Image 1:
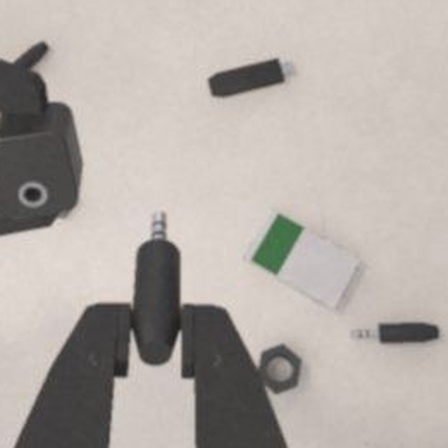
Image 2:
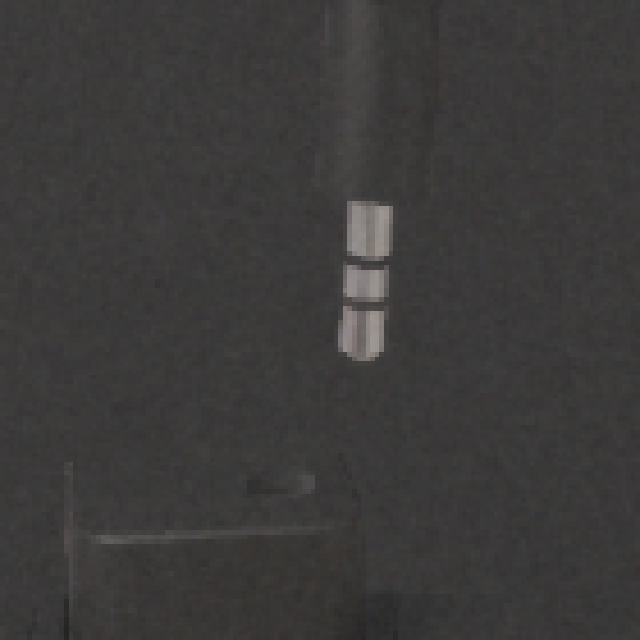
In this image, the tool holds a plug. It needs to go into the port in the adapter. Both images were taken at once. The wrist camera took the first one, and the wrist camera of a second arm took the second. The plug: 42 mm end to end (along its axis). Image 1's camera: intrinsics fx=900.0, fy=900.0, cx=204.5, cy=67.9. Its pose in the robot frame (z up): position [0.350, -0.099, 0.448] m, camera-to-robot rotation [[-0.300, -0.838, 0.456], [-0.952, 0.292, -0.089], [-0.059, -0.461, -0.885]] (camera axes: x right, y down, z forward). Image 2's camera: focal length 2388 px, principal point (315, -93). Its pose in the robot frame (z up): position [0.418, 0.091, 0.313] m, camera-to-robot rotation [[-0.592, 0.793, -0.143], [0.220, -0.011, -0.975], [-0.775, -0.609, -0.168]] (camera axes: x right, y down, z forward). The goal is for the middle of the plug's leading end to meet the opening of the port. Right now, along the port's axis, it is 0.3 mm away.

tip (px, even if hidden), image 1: (159, 216)
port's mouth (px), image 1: (32, 194)
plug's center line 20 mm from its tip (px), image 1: (157, 275)
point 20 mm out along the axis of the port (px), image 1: (21, 246)
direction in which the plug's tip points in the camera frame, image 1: [-0.03, -0.45, 0.89]
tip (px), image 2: (361, 354)
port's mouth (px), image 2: (272, 484)
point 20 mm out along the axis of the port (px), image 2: (267, 205)
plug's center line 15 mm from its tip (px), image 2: (373, 175)
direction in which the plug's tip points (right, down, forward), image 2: [-0.06, 0.98, 0.17]
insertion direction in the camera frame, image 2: [0.01, 0.99, 0.13]
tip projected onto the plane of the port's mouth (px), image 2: (361, 357)
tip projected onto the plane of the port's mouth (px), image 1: (159, 215)

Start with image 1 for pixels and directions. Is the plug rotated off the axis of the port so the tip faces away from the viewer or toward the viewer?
toward

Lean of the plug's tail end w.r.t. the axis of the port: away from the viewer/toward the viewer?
away

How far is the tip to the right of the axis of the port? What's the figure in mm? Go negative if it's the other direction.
28.1

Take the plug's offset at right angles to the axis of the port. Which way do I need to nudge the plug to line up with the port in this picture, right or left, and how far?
Left, 28.1 mm

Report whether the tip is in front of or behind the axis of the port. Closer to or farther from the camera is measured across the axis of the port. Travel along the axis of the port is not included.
behind

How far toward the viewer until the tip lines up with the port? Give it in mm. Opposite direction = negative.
2.6

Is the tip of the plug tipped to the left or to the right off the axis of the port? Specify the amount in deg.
1.2° right

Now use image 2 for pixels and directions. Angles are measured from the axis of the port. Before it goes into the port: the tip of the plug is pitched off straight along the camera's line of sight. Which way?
Away from the lens

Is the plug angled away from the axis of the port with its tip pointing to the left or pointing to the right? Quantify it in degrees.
4.5° left

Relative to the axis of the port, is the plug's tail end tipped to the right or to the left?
right
